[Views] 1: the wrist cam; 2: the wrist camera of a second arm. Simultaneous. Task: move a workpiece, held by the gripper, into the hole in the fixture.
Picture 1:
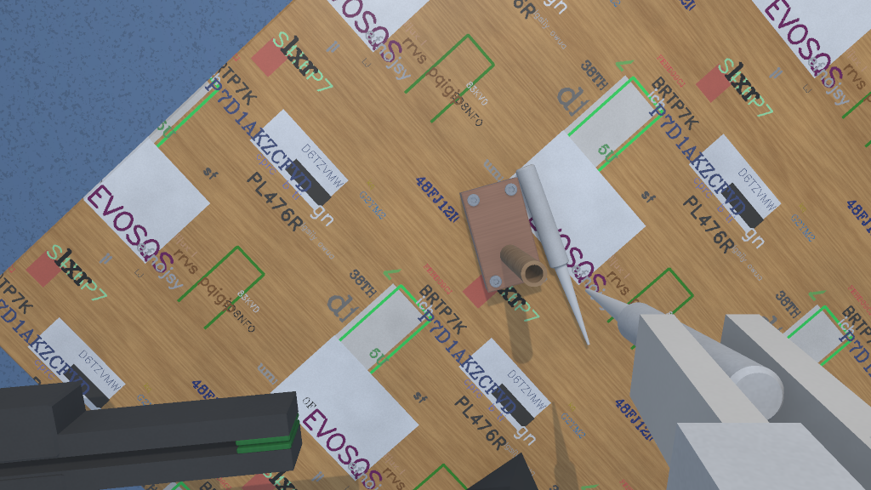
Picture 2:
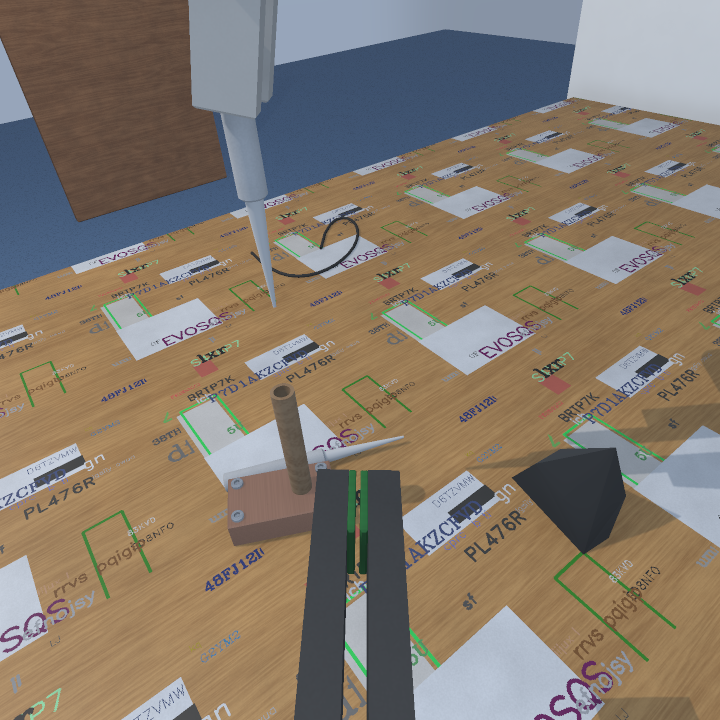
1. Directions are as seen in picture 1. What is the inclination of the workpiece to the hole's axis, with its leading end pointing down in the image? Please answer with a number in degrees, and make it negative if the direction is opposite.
0
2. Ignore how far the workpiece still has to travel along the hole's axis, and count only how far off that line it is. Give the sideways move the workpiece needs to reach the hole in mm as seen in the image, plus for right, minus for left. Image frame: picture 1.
-12 mm
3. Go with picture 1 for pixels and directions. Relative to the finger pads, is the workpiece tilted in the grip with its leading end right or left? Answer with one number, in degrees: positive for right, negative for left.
-1
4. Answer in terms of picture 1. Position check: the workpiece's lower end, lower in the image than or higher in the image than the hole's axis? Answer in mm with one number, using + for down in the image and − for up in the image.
0
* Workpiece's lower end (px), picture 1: (587, 290)
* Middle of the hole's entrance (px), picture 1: (534, 273)
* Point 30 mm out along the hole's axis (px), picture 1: (548, 285)
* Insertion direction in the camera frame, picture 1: [-0.02, -0.10, 0.99]
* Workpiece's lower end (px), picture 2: (274, 306)
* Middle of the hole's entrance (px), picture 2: (282, 391)
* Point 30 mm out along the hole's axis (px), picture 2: (271, 340)
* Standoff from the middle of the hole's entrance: 39 mm
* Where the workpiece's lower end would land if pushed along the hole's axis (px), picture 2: (287, 374)
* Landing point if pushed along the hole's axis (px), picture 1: (562, 274)
